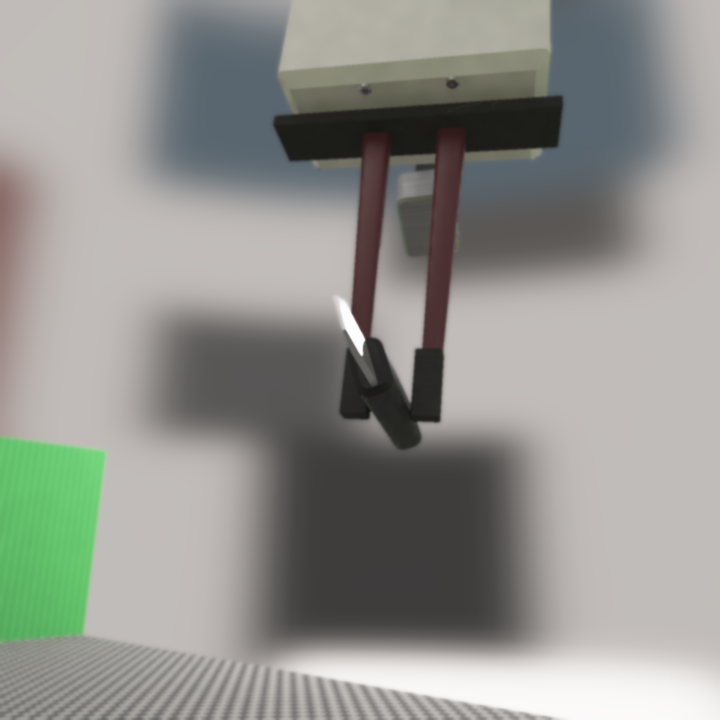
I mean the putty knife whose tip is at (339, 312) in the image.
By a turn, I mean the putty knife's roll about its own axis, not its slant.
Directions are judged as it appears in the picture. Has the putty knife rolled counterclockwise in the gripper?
yes

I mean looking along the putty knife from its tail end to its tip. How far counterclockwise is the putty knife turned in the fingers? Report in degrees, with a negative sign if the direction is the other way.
-21

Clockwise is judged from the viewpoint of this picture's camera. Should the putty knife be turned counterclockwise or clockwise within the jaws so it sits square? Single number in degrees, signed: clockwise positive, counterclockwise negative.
+21

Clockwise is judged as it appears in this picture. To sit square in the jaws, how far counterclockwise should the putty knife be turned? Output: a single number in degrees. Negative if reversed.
-21

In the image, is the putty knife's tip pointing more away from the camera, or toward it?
toward
